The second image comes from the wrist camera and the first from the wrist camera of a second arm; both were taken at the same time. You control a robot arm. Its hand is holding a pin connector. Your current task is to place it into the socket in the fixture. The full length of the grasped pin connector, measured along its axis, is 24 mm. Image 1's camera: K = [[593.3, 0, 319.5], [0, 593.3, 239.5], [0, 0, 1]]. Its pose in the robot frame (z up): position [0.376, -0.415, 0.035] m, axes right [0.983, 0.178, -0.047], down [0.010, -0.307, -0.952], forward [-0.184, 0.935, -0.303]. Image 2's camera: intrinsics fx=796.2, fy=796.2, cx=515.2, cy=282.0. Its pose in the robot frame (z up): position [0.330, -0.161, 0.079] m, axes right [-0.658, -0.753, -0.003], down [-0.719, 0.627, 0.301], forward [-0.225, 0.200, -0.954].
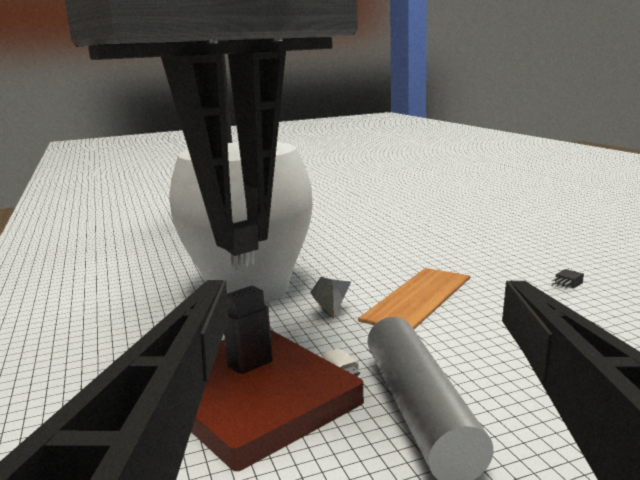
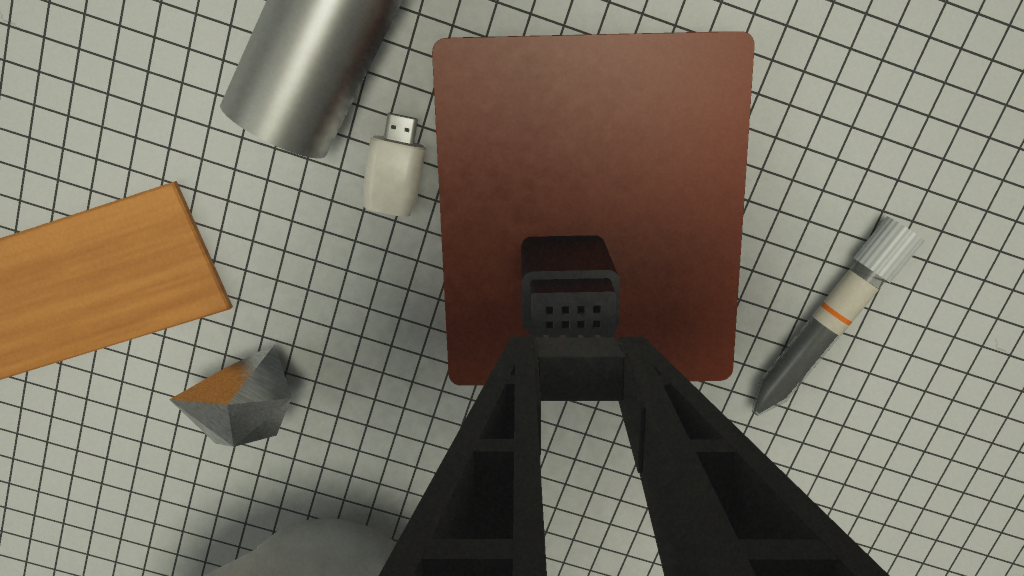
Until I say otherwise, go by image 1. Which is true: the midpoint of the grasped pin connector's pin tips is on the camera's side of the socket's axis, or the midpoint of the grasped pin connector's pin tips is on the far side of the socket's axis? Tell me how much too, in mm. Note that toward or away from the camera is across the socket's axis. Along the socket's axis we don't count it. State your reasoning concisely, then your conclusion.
Image 1: tip at x=242, y=265, socket at x=243, y=292
Image 2: tip at x=571, y=346, socket at x=573, y=317
Let g be the gap along the axis, d the offset away from image 1's camera, and s the offset to the right in image 1
s ≈ 0.9 mm
In image 1 it looks 14.6 mm out along the axis: 0.93 g + 0.38 d = 14.6
In image 2 it looks -1.5 mm across the axis (right is positive): -0.66 d - 0.75 s = -1.5
Solving: g = 15.2 mm, d = 1.2 mm
Answer: far side, 1.2 mm
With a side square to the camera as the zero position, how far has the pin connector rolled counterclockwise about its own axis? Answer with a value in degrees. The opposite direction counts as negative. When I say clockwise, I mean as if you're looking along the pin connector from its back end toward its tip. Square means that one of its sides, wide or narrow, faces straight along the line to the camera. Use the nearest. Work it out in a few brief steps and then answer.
Across its tip, its midline runs from x=233, y=268 to x=251, y=262
Square to the camera, that would run from x=231, y=265 to x=253, y=265
So it's rolled about 32° counterclockwise
Answer: 32
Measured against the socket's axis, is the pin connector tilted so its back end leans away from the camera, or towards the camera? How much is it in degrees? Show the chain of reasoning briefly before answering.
If it were straight, the pin connector would be seen about 70° from end-on
It's seen about 63° from end-on
Its back end leans 70 - 63 = 7° towards the camera, so its tip points away from the camera
Answer: towards, 7°
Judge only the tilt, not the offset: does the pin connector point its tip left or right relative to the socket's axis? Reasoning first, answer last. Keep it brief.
Tip at x=242, y=265
20 mm back along its center line: x=242, y=231
If it were straight, that would be at x=239, y=229
The difference has a component of 2.6 px right
At about 1.92 px/mm, that's 2.6 / 1.92 = 1.4 mm
Its back end leans asin(1.4 / 20) = 4° that way, so its tip points left
Answer: left
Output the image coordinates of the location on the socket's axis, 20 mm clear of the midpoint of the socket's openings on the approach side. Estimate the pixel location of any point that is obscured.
x=240, y=258
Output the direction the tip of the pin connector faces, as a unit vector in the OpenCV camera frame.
[-0.04, 0.91, 0.41]
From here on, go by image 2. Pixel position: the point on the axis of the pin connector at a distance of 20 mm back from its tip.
x=579, y=372
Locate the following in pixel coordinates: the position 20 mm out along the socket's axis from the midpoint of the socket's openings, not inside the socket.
x=580, y=352
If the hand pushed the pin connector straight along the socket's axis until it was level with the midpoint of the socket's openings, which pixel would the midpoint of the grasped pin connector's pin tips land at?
x=567, y=320
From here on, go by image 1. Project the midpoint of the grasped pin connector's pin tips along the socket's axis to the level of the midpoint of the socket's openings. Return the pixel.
x=245, y=291
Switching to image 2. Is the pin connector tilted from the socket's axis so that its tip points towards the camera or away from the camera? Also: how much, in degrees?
away, 8°
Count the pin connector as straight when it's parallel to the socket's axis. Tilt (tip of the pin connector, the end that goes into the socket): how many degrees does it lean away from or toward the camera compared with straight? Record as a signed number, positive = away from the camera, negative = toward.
8°
